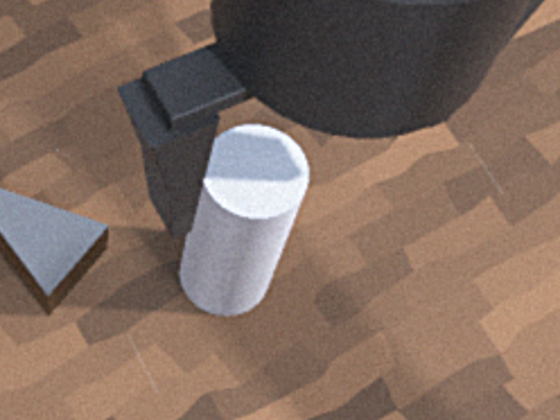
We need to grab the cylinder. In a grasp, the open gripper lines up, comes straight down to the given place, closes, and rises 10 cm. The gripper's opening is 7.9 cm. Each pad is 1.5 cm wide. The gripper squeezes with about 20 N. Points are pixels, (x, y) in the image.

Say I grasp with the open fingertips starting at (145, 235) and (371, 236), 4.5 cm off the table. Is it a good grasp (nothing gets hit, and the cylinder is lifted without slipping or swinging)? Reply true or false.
true
